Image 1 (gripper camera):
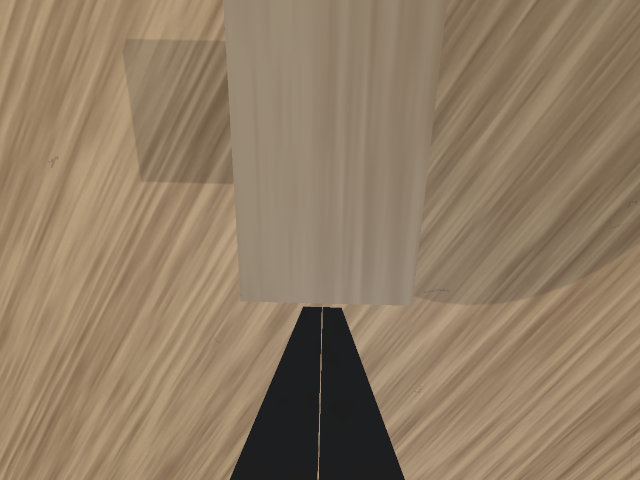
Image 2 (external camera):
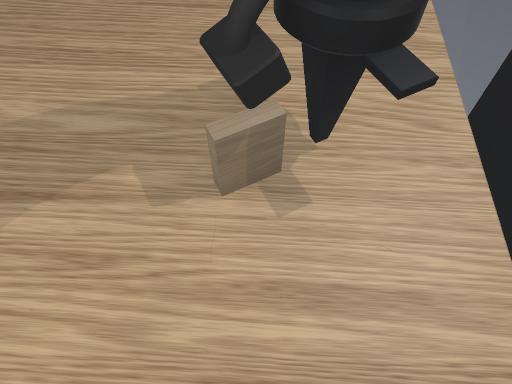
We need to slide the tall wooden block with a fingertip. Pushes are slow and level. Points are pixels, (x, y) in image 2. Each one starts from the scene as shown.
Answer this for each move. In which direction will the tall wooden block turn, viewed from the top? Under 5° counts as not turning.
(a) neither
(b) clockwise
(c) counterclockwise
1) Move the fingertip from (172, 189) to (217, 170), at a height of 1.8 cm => a
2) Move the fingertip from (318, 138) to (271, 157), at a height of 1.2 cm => a
